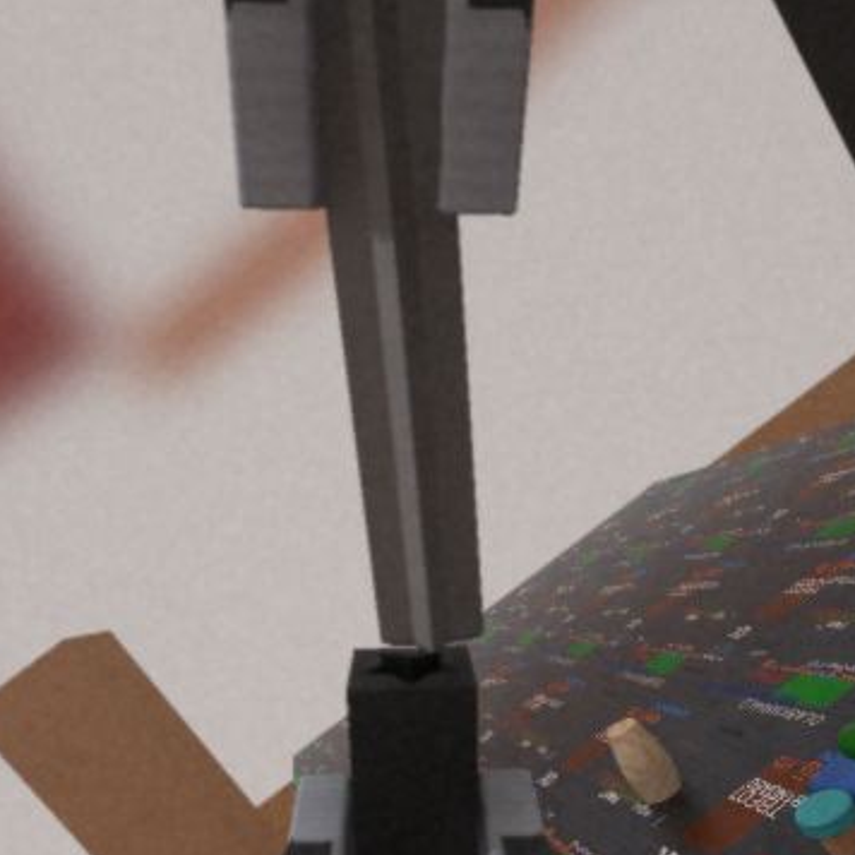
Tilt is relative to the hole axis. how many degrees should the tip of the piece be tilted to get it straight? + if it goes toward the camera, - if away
+5°
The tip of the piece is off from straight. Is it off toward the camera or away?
away
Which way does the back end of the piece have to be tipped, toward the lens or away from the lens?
Away from the lens
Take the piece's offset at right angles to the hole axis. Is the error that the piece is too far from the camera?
Yes
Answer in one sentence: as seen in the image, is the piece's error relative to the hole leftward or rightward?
Its error is rightward.
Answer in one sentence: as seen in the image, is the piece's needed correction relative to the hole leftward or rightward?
Its needed correction is leftward.
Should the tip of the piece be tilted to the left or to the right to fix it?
The tip should be tilted to the left.
